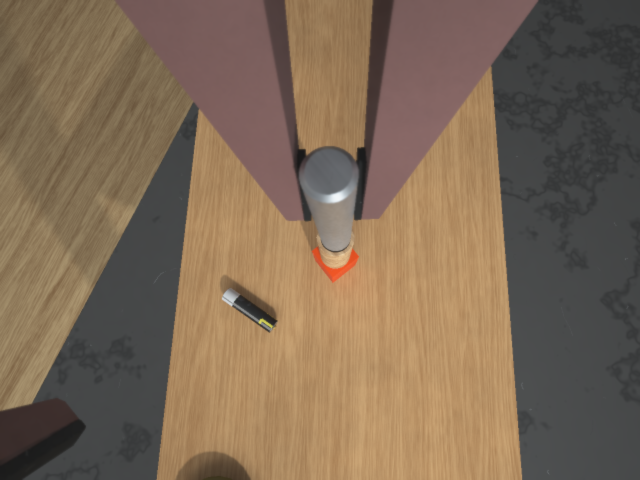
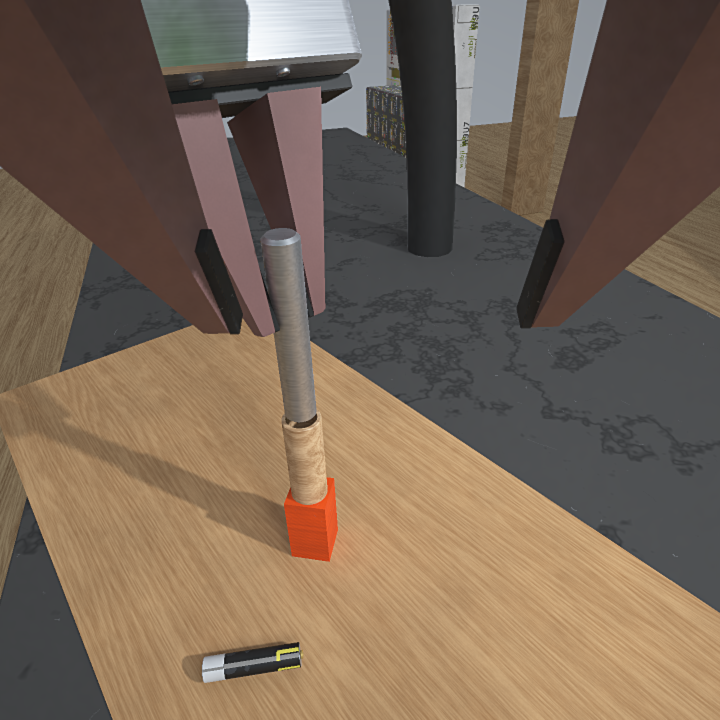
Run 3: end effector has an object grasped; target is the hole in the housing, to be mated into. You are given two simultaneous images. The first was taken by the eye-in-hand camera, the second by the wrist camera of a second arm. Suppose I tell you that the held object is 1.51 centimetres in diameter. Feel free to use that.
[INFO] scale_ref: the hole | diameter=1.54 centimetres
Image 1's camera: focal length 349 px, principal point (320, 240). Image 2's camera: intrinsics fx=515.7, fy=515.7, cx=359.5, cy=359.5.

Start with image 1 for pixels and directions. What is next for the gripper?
It's lined up and straight, so push it straight in.
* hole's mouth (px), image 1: (335, 237)
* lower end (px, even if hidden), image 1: (335, 236)
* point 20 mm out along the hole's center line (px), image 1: (335, 228)
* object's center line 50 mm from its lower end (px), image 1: (332, 211)
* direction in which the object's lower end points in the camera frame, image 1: [0.06, 0.17, 0.98]
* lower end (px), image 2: (301, 413)
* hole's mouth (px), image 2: (301, 417)
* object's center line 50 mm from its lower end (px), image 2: (290, 324)
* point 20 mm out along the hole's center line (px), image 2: (297, 384)
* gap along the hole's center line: 2 mm
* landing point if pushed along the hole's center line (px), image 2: (301, 417)
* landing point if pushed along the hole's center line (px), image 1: (335, 237)
